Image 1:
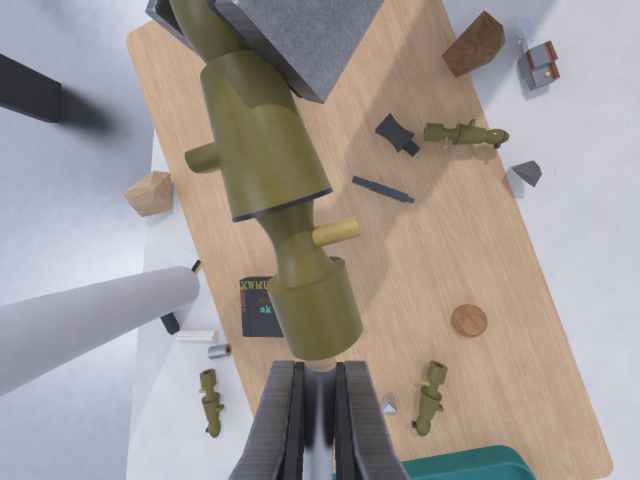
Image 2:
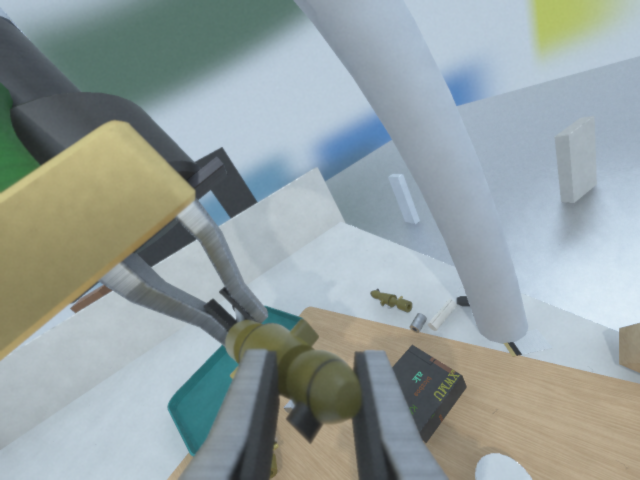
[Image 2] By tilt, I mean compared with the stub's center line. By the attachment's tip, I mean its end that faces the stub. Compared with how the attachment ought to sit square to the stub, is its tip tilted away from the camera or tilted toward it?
Away from the camera

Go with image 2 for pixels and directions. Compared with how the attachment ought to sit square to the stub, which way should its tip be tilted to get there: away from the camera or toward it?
Toward it

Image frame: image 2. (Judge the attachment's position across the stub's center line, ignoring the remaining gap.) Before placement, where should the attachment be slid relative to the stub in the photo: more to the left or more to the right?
It should be slid more to the right.

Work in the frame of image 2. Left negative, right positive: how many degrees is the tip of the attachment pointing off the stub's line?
-13°

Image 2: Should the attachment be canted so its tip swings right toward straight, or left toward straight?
Right
